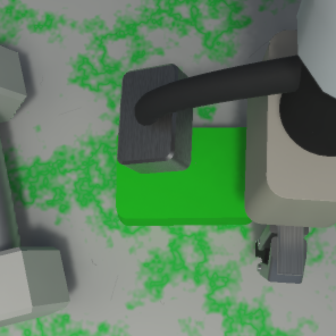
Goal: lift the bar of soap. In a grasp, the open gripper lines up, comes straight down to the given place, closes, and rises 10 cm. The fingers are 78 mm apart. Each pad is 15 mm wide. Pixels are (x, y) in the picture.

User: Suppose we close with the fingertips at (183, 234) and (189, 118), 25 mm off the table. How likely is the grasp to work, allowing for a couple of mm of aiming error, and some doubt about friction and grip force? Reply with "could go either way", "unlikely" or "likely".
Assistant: could go either way
